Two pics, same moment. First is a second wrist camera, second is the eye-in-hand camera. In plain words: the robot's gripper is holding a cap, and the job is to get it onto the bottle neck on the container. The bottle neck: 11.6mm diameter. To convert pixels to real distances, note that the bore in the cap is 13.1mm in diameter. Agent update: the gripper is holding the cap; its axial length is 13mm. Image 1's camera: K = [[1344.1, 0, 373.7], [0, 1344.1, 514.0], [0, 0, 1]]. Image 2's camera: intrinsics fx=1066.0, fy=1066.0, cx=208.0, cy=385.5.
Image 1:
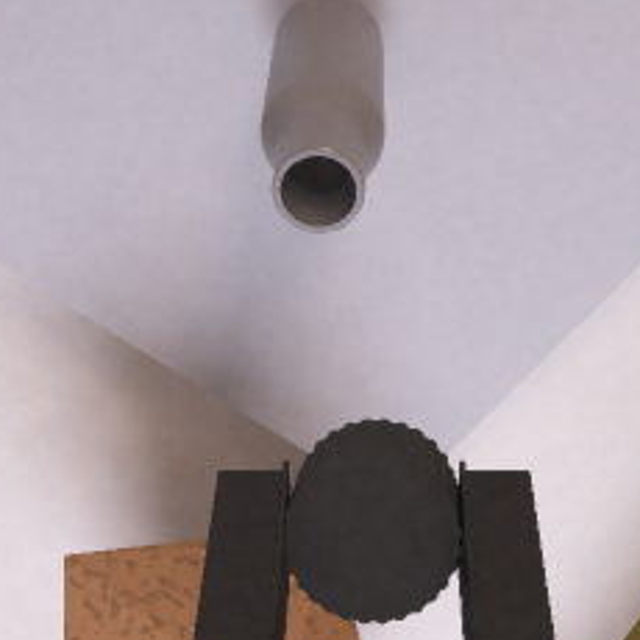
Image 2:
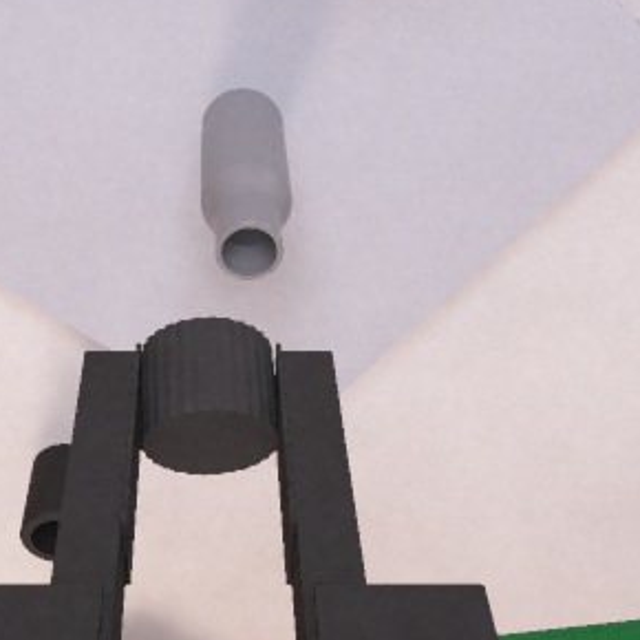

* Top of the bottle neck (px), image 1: (318, 191)
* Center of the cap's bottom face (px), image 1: (377, 497)
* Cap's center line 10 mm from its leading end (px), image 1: (373, 530)
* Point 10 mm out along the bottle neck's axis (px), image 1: (315, 230)
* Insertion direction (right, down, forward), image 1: [0.00, -0.63, 0.77]
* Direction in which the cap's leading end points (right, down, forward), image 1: [0.04, -0.33, 0.94]
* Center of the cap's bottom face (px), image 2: (206, 354)
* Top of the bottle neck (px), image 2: (249, 252)
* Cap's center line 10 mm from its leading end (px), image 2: (209, 422)
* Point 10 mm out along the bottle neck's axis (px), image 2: (250, 285)
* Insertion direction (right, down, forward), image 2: [0.00, -0.63, 0.78]
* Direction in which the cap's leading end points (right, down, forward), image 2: [-0.04, -0.86, 0.52]
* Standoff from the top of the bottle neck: 45 mm
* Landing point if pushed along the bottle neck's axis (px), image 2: (206, 186)
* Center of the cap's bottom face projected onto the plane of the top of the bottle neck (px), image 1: (376, 280)
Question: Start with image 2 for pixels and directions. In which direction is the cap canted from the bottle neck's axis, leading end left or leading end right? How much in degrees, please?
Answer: 1.6° left
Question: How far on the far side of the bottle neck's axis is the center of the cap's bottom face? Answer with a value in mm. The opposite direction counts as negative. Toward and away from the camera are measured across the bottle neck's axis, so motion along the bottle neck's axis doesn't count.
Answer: -13
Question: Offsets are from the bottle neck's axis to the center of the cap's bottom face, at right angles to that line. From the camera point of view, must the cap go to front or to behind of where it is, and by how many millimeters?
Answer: To behind, 13 mm
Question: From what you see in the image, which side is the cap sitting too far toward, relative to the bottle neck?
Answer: The left
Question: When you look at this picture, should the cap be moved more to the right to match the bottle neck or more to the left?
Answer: right
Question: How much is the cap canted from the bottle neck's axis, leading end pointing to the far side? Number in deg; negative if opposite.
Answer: -20.0
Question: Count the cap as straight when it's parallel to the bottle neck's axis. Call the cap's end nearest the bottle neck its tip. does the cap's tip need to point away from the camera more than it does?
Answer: yes
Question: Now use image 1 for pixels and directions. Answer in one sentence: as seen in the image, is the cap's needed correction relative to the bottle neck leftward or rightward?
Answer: Its needed correction is leftward.
